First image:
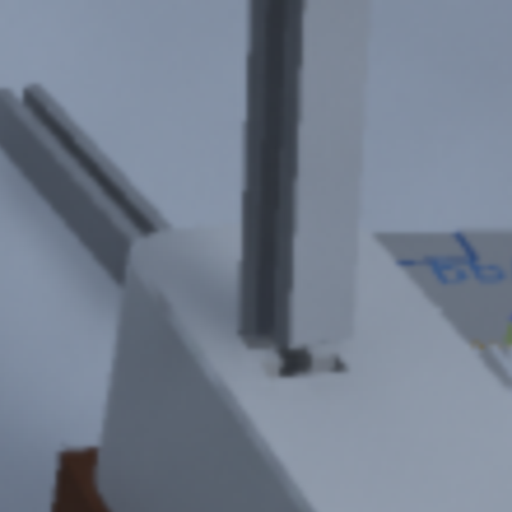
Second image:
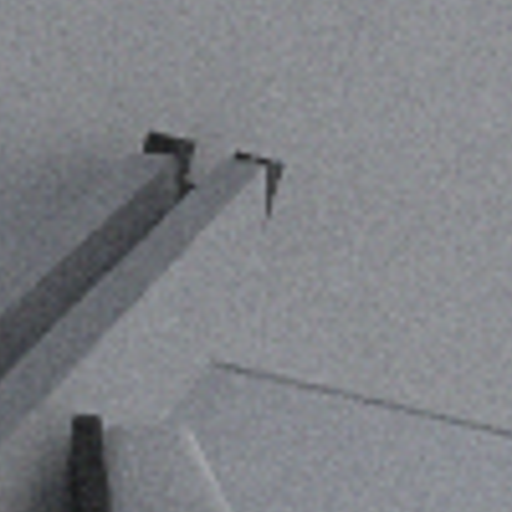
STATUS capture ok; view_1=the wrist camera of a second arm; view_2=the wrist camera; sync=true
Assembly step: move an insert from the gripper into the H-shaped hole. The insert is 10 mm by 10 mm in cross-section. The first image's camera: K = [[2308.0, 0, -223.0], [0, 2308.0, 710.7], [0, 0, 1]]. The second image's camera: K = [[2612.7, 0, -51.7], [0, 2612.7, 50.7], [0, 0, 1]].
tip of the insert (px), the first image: [295, 337]
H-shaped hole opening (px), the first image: [292, 352]
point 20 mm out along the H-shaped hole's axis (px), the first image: [323, 209]
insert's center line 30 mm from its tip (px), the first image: [305, 92]
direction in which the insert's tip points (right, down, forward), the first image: [0.04, 0.93, 0.36]
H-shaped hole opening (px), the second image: [197, 211]
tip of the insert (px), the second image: [199, 221]
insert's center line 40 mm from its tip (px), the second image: [45, 381]
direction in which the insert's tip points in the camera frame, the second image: [0.32, -0.18, 0.93]
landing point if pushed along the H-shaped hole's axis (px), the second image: [196, 212]
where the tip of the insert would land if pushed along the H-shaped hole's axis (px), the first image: [292, 352]
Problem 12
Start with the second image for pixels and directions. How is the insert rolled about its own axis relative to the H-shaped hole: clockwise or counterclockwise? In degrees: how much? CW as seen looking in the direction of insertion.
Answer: counterclockwise, 14°
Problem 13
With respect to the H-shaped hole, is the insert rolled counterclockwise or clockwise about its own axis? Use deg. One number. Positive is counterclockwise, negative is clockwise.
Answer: 14
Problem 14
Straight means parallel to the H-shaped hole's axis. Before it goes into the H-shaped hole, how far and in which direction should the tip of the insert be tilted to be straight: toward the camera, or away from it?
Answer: 10° toward the camera
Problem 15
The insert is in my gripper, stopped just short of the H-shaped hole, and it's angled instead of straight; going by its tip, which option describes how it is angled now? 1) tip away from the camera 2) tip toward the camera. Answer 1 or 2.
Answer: 1
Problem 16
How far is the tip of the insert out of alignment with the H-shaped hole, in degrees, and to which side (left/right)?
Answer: 17 degrees, right
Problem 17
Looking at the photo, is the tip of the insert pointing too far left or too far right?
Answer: It's pointing too far right.
